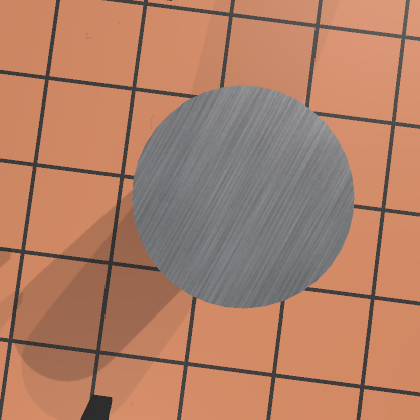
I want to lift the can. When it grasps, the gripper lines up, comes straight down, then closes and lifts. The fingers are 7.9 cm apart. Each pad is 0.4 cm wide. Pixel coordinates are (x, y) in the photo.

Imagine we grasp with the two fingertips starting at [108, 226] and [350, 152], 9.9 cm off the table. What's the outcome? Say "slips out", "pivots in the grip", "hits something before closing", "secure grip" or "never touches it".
secure grip
